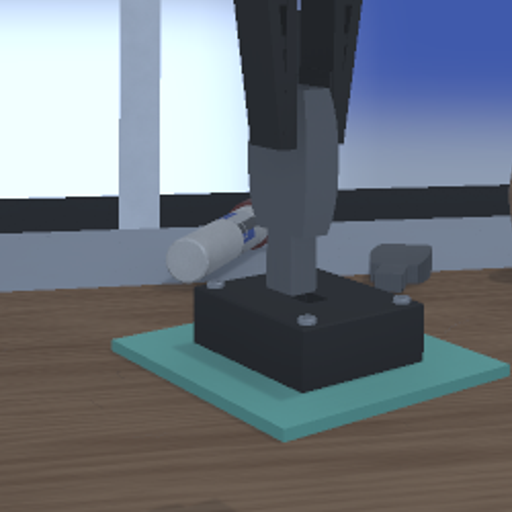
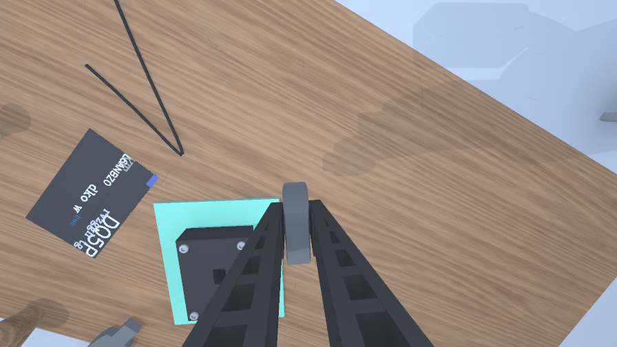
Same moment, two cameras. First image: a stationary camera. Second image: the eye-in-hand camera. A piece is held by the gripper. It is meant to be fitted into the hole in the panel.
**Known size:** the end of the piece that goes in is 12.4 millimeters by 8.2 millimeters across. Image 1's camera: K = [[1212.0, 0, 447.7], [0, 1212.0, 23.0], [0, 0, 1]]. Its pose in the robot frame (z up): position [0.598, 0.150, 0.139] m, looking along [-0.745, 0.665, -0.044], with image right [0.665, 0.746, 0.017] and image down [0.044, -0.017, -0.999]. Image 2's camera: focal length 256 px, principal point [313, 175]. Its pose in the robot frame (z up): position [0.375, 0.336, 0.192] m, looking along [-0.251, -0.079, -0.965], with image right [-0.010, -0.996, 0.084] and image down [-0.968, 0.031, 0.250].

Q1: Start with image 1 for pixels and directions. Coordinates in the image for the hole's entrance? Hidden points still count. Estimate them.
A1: [307, 297]
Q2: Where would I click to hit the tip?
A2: [291, 289]
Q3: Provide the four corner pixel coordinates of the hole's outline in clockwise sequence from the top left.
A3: [286, 295], [307, 291], [329, 299], [307, 303]
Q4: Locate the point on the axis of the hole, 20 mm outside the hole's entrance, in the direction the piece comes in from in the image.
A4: [308, 240]
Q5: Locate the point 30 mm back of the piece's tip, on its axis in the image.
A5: [292, 178]
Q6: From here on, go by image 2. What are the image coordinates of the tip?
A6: [295, 192]
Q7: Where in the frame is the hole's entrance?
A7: [219, 276]
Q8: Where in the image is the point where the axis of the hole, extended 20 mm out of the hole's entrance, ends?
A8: [211, 296]
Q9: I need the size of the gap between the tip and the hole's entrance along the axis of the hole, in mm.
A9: 27.2 mm
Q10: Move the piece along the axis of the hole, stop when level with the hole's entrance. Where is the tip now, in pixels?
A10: [294, 179]
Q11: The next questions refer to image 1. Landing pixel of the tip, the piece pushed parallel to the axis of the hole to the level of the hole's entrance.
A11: [289, 388]
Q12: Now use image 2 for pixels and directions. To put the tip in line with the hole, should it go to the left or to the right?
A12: Left
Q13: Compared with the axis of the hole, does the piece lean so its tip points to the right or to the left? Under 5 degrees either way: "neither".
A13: neither
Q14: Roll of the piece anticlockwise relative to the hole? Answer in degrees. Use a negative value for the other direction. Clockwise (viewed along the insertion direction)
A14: 1
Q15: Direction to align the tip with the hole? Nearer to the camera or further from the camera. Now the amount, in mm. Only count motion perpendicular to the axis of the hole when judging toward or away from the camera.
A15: Further, 85.6 mm
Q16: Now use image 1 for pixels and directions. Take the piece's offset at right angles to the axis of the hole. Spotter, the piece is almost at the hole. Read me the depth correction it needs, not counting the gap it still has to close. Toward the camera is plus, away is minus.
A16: -90.8 mm
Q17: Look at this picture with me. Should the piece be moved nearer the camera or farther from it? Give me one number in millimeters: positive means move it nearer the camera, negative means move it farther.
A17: -90.8 mm
